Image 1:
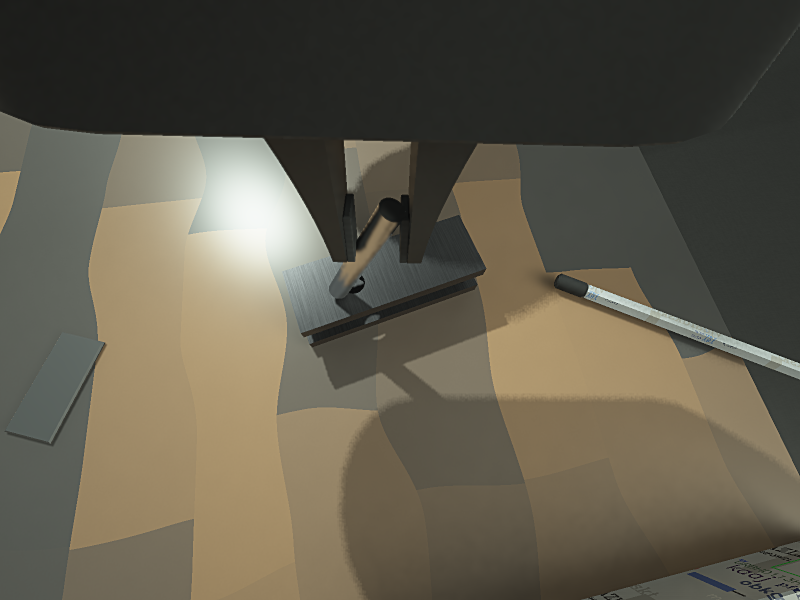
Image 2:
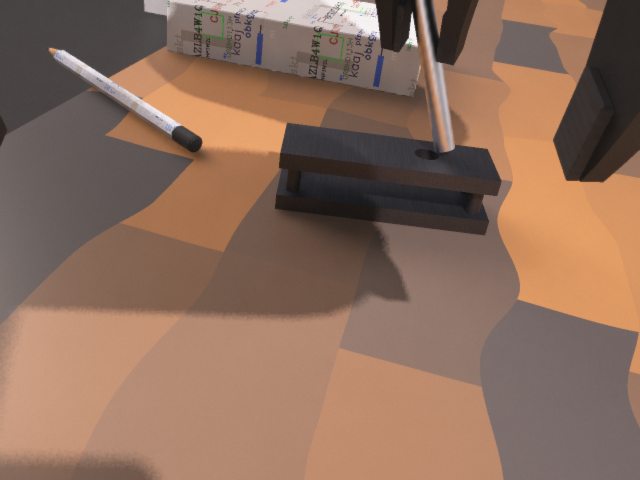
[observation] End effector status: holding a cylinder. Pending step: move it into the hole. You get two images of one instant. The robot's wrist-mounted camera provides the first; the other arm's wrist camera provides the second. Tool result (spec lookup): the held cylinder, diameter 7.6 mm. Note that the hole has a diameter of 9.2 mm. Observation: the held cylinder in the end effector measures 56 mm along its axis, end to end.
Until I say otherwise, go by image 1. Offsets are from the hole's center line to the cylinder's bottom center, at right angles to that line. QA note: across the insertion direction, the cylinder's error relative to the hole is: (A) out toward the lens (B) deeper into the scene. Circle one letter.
A
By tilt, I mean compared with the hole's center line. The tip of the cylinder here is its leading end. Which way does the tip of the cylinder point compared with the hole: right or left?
Left
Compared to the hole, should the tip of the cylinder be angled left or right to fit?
Right.
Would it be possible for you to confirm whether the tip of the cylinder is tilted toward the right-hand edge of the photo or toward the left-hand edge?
It is tilted toward the left-hand edge.
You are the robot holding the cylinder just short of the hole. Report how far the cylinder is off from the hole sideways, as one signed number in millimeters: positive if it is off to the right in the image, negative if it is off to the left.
-6 mm
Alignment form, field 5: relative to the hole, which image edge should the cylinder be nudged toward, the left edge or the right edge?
Right edge
